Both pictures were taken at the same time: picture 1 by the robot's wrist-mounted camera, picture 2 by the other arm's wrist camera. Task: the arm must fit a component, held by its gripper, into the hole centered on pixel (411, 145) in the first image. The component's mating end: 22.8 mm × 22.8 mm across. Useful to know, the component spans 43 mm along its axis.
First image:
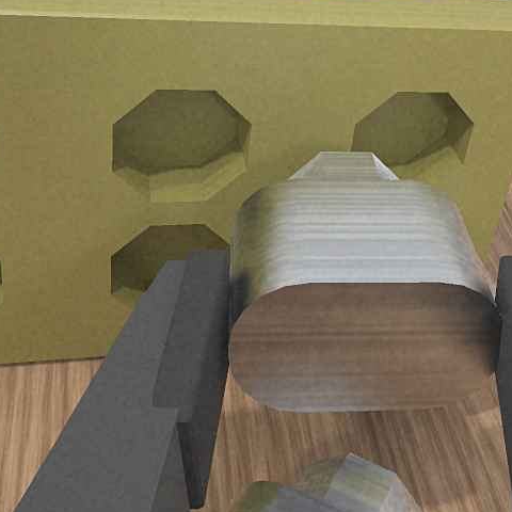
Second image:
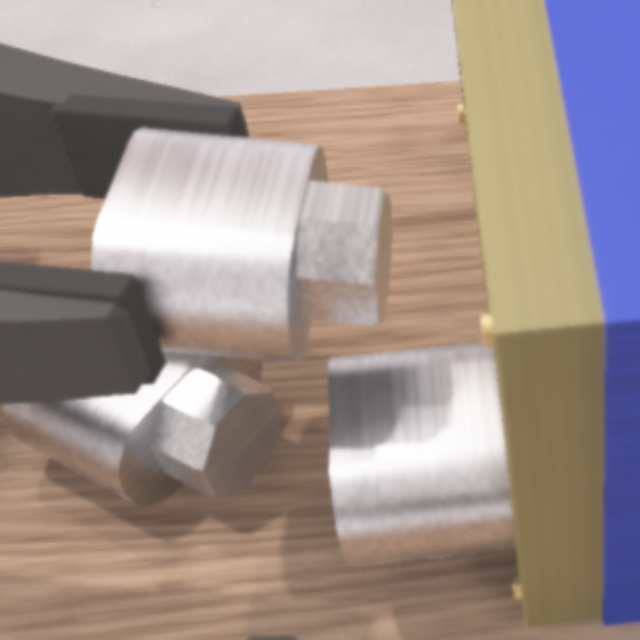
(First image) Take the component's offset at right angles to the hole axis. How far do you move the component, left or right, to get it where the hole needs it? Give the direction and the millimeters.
17.3 mm right

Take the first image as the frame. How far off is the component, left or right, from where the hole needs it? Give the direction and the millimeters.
17.3 mm left

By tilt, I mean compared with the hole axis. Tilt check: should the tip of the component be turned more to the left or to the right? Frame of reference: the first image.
left

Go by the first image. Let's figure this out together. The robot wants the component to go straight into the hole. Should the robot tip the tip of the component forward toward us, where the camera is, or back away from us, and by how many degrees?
Forward toward us, 10 degrees.

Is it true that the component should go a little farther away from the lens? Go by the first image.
Yes
